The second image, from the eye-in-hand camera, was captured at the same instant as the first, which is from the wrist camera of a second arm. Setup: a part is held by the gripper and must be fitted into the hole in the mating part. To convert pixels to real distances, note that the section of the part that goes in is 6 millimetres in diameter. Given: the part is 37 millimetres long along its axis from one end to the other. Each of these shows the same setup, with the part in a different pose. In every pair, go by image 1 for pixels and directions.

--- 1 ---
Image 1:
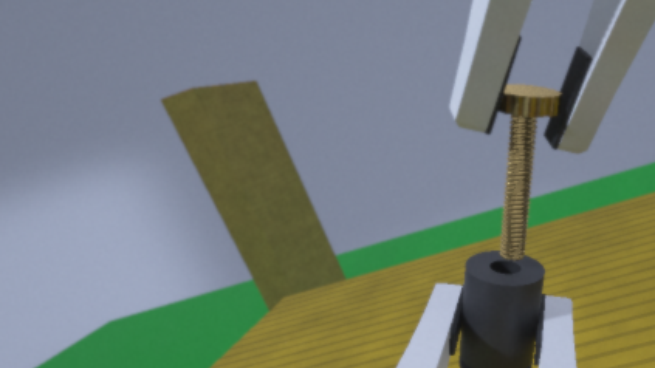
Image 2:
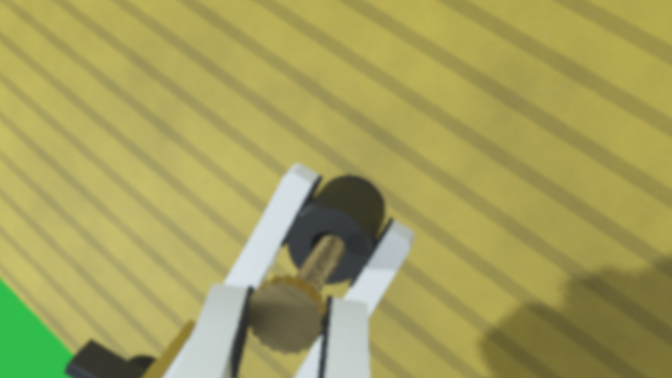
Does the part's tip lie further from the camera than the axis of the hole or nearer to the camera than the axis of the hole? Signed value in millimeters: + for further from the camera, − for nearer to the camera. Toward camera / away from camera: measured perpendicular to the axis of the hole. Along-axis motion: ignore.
2
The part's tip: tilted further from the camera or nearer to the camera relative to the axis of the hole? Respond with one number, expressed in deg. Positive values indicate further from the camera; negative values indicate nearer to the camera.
0
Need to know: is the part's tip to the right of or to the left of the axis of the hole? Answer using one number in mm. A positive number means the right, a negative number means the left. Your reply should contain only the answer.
1
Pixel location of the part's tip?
(512, 255)
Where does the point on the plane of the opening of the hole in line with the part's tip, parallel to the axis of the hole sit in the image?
(511, 264)

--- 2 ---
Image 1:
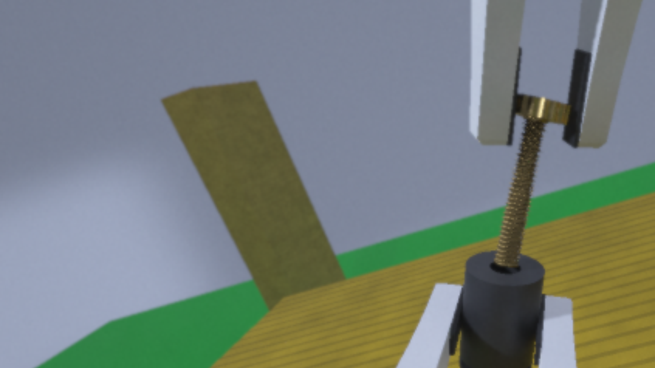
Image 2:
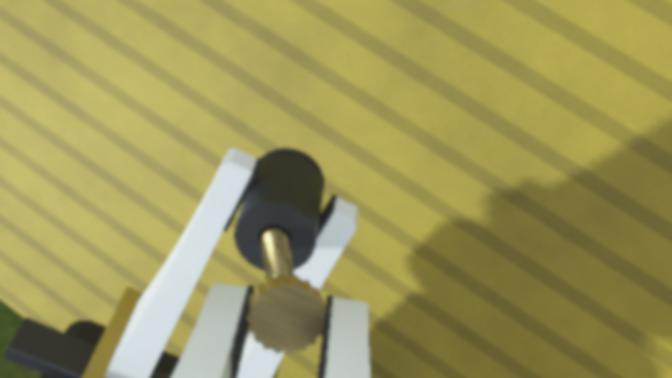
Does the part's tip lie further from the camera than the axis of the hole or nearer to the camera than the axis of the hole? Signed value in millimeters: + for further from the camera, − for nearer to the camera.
0
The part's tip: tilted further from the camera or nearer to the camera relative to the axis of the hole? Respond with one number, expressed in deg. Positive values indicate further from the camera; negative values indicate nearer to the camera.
-13
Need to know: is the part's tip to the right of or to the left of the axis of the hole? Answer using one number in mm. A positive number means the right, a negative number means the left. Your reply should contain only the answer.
0
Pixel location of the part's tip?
(505, 264)
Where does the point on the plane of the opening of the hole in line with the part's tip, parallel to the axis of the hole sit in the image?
(505, 267)

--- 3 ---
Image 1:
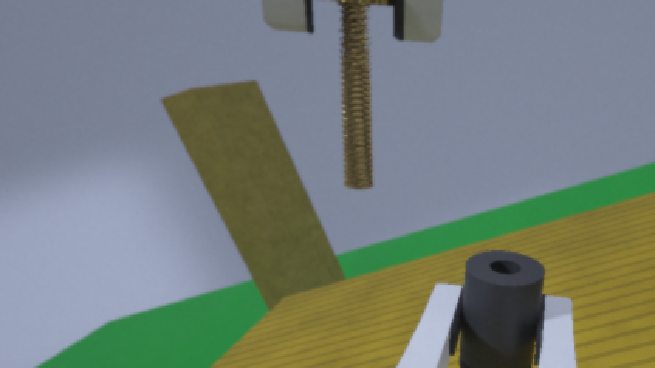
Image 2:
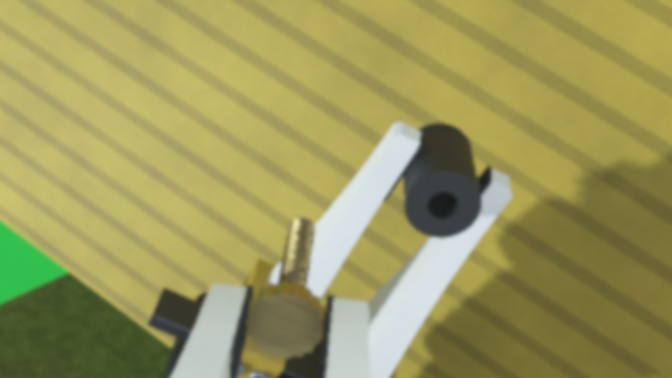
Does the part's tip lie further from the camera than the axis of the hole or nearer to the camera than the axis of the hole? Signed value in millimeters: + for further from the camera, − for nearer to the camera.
-5
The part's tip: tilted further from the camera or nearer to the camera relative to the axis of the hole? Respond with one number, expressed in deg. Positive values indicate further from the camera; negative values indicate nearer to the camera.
-3
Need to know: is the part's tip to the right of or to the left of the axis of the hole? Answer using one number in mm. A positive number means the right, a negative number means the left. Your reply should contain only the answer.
-32
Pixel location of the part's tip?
(358, 185)
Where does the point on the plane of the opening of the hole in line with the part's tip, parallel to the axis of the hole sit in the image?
(361, 271)
